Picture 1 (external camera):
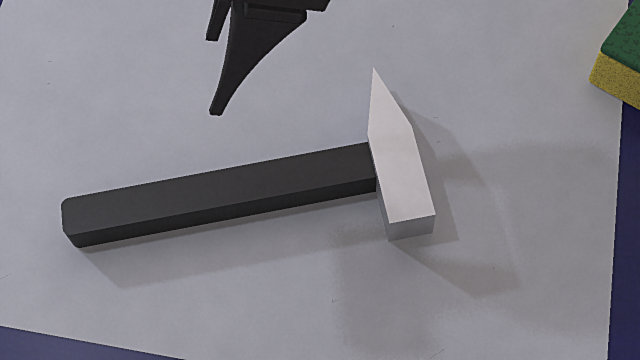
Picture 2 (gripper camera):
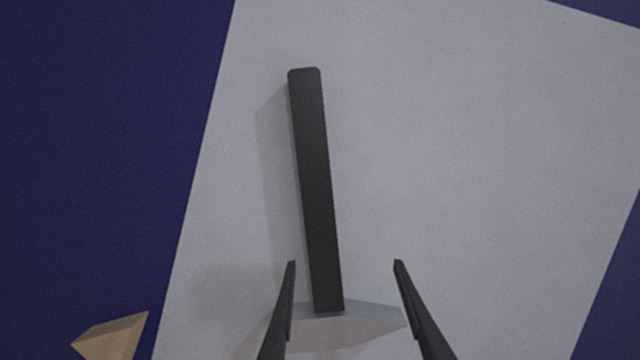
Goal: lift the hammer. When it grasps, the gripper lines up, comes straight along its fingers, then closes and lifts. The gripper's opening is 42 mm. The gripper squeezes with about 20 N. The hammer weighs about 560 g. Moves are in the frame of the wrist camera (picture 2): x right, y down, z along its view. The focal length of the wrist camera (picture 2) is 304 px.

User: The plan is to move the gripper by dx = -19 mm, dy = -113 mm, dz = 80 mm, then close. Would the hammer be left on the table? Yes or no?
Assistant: Yes
